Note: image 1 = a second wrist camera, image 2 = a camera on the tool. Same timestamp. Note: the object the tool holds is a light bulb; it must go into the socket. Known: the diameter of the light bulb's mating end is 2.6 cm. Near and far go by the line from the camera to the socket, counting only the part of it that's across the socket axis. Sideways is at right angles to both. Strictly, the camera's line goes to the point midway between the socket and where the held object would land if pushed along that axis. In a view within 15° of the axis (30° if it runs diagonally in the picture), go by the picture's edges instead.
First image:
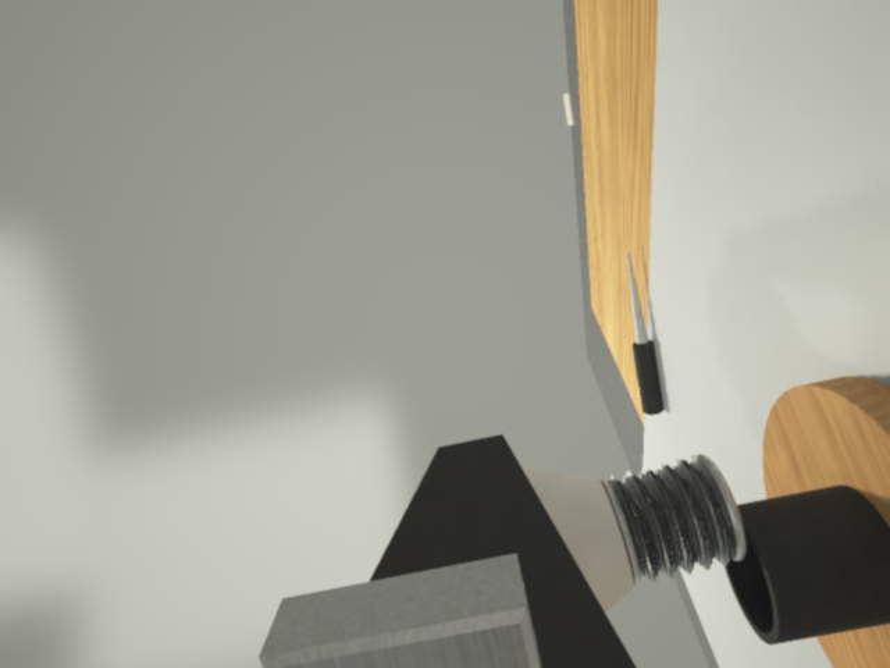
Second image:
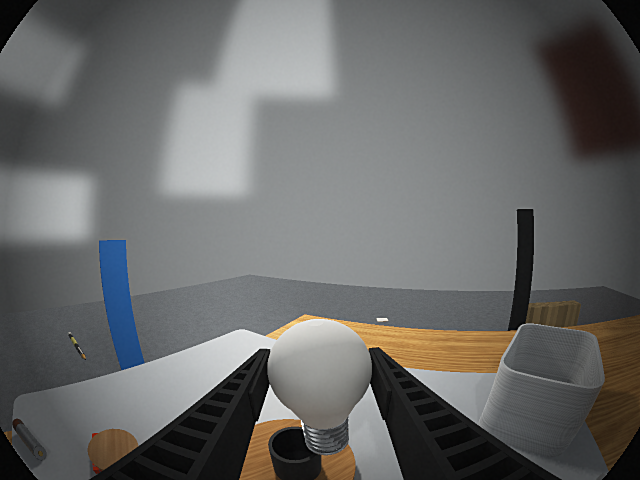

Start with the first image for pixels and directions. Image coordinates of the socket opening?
(744, 573)
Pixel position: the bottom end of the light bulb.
(722, 505)
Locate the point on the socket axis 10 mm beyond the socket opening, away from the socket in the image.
(703, 580)
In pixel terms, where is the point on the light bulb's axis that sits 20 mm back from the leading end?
(639, 526)
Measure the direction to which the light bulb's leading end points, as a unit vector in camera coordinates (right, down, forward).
[0.96, -0.27, -0.08]
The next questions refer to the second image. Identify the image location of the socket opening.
(294, 443)
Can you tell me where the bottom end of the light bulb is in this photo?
(327, 440)
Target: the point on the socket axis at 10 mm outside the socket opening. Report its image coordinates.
(293, 434)
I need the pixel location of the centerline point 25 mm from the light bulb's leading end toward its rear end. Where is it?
(324, 413)
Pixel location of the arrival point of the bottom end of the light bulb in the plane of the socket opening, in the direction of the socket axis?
(326, 443)
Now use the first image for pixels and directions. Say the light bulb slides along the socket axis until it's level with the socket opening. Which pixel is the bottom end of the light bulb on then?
(735, 502)
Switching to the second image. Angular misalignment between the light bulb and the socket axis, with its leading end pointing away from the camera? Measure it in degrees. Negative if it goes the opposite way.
0
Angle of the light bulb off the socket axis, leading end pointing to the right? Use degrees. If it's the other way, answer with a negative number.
4
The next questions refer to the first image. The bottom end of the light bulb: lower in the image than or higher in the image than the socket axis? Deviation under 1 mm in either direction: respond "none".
Higher
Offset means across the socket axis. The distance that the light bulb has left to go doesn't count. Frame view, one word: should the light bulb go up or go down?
down
